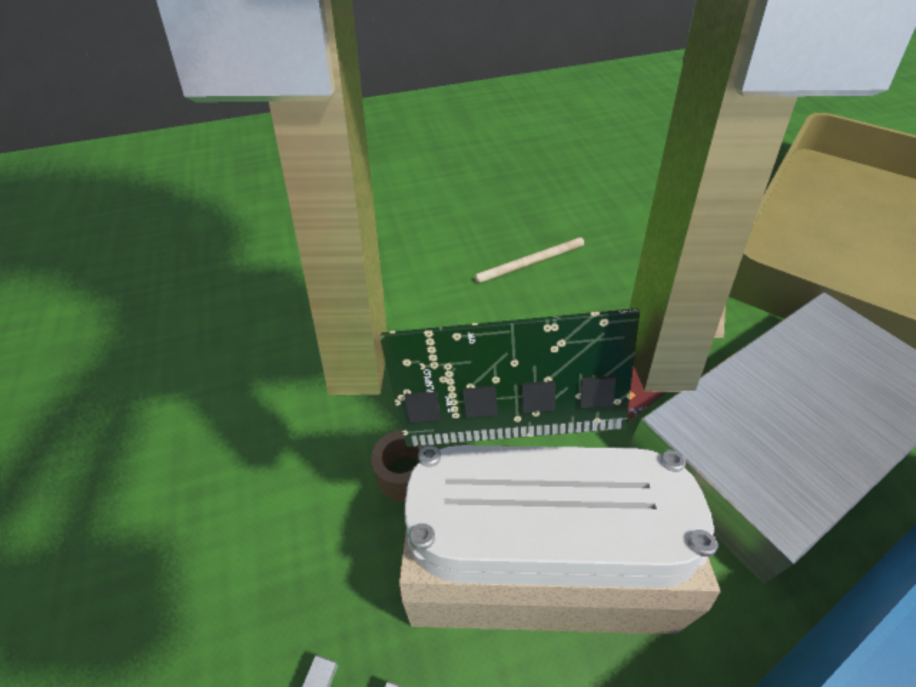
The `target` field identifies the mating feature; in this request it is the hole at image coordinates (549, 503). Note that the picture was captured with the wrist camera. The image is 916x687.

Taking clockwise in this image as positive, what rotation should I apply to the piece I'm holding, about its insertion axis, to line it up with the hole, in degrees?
+2°
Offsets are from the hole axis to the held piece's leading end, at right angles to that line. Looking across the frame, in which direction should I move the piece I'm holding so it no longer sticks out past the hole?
To the right.
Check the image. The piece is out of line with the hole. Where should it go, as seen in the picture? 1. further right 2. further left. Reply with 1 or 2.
1
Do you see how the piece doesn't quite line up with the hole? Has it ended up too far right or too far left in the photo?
It's ended up too far left.
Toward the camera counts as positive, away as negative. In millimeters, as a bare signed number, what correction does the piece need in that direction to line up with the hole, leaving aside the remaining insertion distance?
5.5
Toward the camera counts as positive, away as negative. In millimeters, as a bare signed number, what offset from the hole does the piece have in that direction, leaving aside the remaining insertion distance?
-5.5
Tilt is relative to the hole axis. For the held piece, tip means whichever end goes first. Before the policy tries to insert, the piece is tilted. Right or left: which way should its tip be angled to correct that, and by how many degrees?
Left, 6 degrees
